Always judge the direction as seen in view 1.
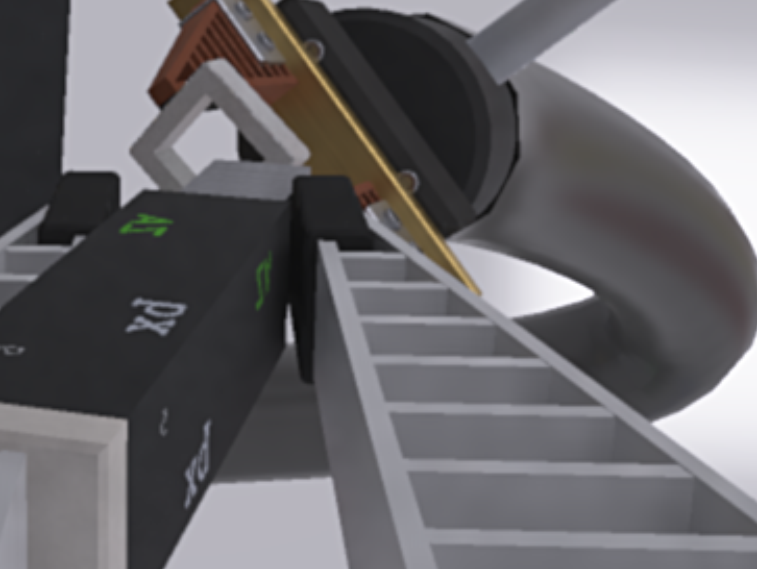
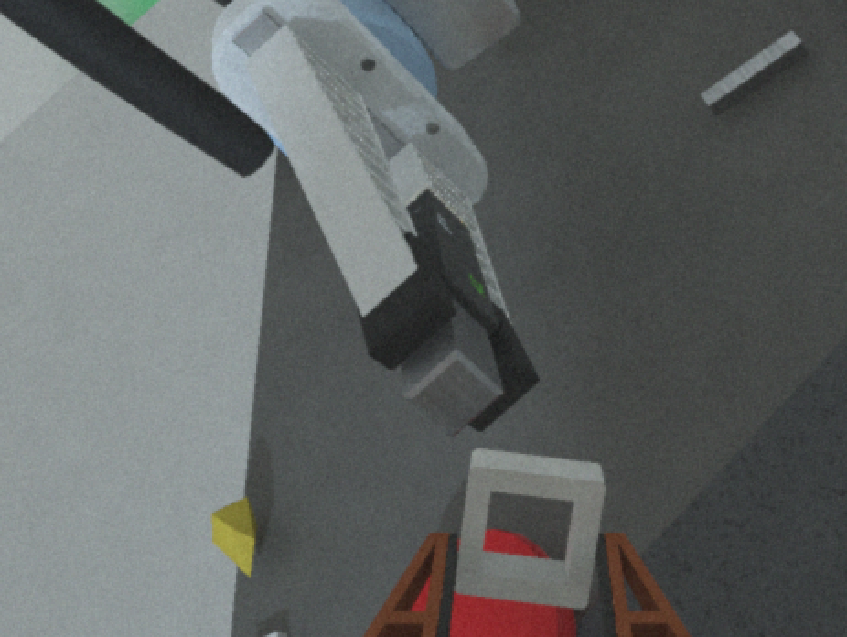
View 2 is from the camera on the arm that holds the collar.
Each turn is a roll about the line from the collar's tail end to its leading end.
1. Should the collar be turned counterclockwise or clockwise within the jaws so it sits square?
Clockwise
